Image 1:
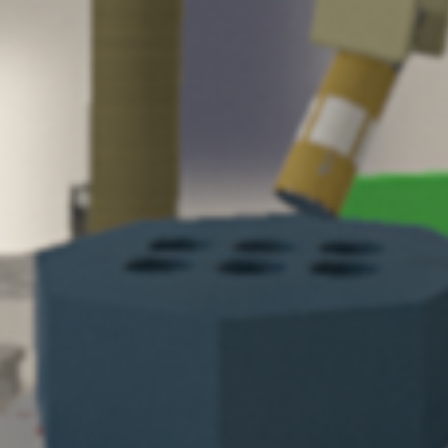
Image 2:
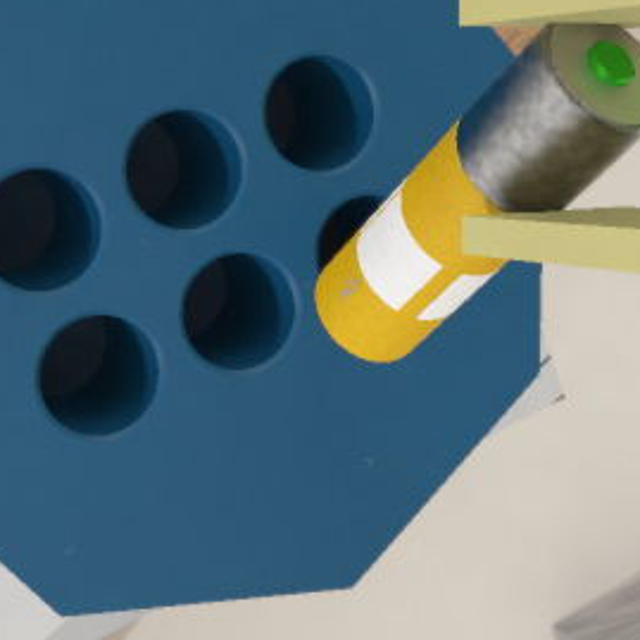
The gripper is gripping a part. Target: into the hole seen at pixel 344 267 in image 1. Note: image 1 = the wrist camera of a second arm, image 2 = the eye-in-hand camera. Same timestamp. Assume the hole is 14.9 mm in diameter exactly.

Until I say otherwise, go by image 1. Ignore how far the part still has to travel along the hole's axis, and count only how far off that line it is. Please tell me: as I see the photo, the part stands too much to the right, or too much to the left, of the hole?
Too much to the left
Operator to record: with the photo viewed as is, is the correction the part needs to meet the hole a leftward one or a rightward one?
Rightward
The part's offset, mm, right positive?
-8 mm
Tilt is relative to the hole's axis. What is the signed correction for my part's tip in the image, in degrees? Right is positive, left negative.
22.7°
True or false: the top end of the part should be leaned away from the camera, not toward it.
False
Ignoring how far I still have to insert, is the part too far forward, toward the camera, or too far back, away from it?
It's too far forward.
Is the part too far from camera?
No
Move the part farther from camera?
Yes
